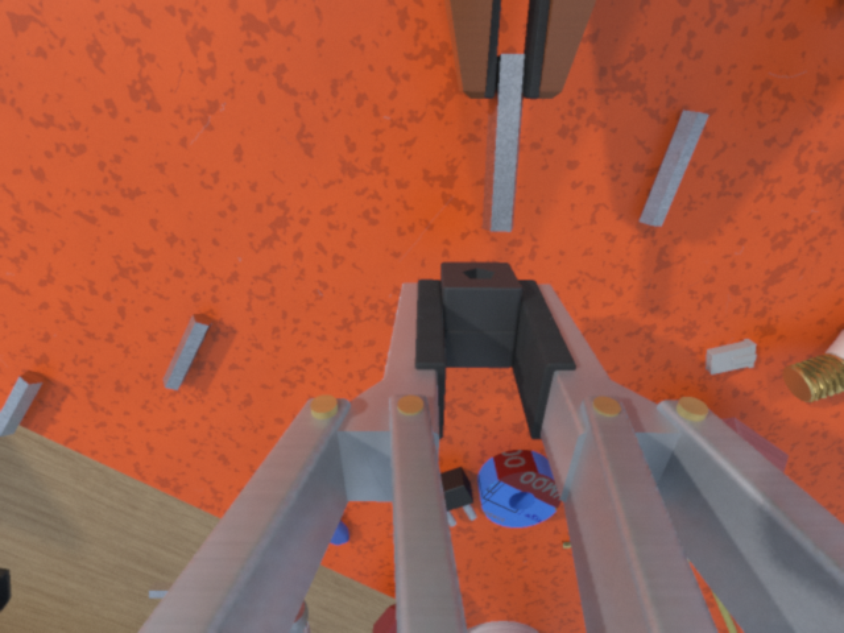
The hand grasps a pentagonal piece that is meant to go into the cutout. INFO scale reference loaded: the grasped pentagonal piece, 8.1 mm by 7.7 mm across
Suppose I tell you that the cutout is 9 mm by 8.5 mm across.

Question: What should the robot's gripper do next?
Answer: Swing the pentagonal piece's tail end 6 deg toward the viewer, pivoting on its tip. Move the pentagonal piece 4.2 mm to the left and 1.2 mm toward the viewer. Then push it straight in.
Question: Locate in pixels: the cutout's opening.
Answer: (478, 273)
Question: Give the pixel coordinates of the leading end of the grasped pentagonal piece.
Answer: (498, 229)
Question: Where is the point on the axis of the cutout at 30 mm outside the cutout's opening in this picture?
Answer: (486, 155)
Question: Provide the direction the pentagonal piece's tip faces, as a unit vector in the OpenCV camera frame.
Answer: [0.00, 0.94, 0.35]
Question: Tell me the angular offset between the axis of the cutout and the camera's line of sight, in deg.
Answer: 70
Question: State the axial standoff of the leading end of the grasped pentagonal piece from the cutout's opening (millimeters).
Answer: 12.0
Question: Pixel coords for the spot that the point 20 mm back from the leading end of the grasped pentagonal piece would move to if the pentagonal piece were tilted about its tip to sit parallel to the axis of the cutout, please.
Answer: (505, 146)
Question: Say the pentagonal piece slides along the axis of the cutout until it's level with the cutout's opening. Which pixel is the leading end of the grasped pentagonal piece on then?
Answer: (494, 273)
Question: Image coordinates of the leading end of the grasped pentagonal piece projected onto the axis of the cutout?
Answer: (481, 229)
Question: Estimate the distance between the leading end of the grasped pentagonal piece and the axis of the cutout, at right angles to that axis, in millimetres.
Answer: 4.4
